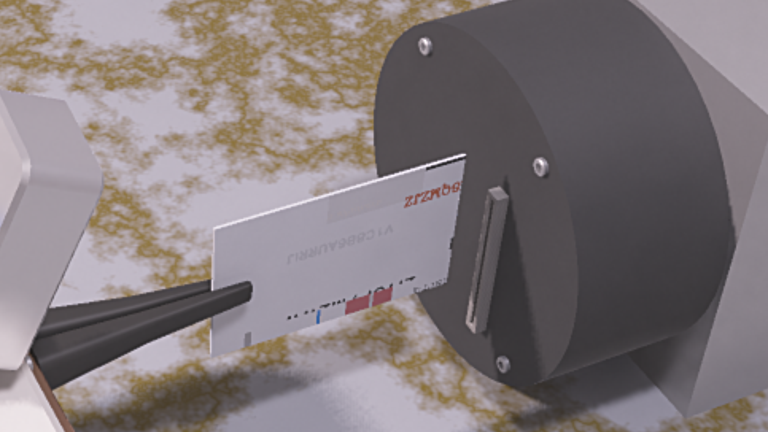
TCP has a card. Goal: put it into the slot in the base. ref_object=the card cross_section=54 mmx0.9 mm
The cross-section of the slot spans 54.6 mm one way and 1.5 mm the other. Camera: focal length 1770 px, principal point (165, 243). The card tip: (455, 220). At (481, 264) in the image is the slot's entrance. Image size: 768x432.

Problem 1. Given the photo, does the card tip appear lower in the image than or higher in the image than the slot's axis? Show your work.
Tip at (455, 220), slot at (481, 264)
Gap along the axis ≈ 8.4 mm
Pushed straight in, it lands at (478, 213)
Its miss has a component of 49.5 px up in the image
Scale that way ≈ 3.1 px/mm
Offset = 49.5 / 3.1 = 16.0 mm
Answer: Higher
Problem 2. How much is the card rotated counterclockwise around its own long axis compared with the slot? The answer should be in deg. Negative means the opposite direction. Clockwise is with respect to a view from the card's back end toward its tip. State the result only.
0
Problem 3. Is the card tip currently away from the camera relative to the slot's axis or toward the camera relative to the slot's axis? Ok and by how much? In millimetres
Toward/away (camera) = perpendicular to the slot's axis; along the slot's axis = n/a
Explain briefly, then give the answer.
Tip at (455, 220), slot at (481, 264)
Gap along the axis ≈ 8.4 mm
Pushed straight in, it lands at (478, 213)
Its miss has a component of 13.0 px toward the camera
Scale that way ≈ 1.46 px/mm
Offset = 13.0 / 1.46 = 8.9 mm
Answer: 8.9 mm toward
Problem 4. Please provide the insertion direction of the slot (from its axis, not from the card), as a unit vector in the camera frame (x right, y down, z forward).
[0.91, -0.27, 0.31]
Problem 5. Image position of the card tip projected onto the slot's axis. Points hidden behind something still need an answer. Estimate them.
(458, 271)
